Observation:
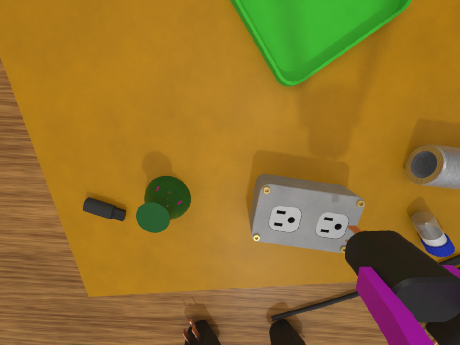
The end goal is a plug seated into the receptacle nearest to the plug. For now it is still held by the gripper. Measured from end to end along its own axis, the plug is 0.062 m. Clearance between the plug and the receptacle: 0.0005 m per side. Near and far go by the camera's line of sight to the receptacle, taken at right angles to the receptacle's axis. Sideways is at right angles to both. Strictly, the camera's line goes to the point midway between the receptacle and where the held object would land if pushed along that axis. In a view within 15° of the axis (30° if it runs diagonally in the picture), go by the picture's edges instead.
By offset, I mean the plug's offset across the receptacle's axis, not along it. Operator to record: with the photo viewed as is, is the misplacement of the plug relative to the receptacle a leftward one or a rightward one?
Rightward
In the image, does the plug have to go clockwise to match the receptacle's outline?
Yes.
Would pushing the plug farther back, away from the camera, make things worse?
No
